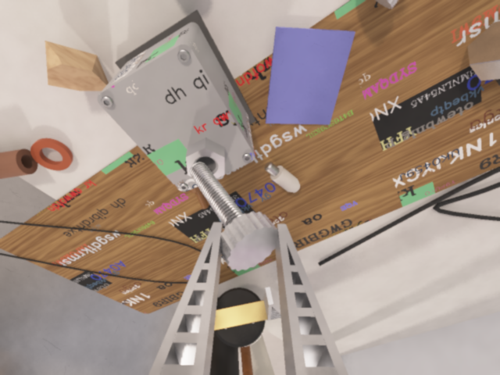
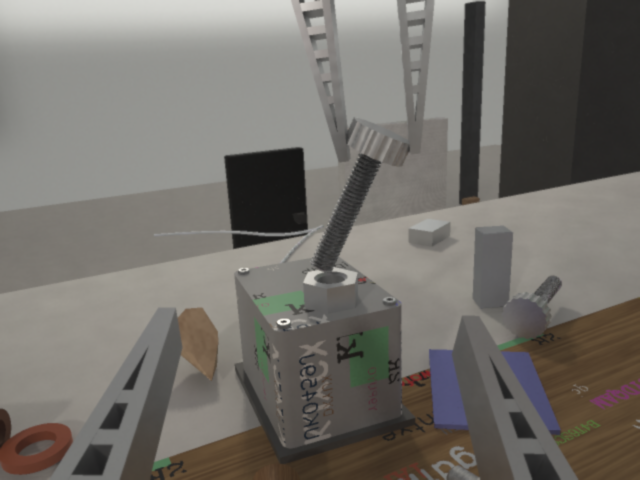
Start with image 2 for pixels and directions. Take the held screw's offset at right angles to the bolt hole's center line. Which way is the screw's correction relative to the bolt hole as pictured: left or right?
Right

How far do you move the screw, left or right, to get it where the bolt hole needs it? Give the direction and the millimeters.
4.5 mm right

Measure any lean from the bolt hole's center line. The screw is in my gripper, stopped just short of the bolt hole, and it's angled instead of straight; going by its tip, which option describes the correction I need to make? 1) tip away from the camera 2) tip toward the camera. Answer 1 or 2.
2

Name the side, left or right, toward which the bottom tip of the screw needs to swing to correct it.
right

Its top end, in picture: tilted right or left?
right

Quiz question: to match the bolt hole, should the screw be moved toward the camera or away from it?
Toward it
